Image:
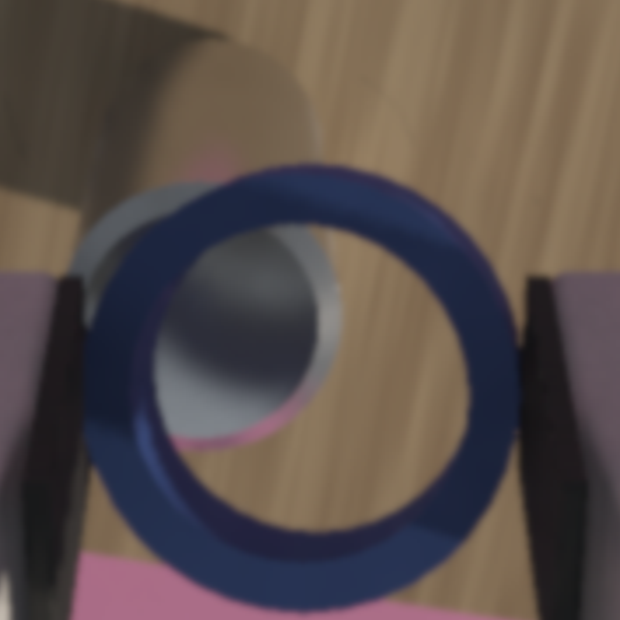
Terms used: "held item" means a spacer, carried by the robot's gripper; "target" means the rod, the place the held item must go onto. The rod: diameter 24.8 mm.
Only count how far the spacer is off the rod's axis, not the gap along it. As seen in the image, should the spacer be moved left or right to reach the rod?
Left

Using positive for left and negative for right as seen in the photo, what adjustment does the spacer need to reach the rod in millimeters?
+9.4 mm

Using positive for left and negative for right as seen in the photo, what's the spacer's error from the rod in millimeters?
-9.4 mm

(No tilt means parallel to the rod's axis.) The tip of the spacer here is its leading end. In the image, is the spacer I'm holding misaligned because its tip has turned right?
Yes

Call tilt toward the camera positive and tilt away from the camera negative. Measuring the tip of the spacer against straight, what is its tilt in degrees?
-10°

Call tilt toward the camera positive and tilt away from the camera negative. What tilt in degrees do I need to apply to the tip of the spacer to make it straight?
+10°

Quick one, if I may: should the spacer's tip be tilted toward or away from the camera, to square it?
Toward

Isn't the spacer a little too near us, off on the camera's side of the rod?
Yes

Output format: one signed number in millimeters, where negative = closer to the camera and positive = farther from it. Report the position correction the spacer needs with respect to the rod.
1.6

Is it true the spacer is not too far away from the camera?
Yes
